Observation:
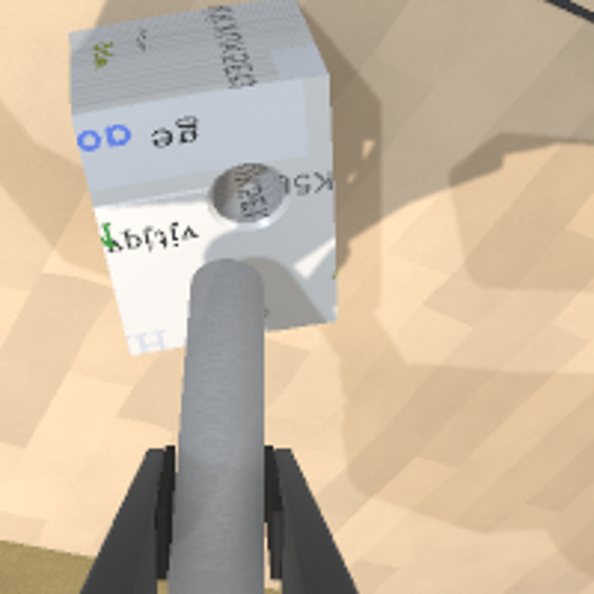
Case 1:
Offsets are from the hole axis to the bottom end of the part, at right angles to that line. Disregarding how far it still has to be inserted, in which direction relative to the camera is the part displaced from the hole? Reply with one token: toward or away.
away

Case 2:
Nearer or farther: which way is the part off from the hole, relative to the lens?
Farther

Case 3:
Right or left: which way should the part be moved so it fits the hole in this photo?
right

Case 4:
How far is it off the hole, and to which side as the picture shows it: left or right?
7.0 mm to the left

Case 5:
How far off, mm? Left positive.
7.0 mm

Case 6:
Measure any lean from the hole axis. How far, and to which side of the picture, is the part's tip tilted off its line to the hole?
8° to the right

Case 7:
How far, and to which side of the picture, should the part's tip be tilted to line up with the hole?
8° to the left

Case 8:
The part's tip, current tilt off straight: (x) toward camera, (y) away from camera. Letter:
y

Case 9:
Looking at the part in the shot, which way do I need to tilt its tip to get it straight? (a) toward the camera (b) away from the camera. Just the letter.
a

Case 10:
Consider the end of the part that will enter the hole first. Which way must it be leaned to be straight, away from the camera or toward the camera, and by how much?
Toward the camera, 5°
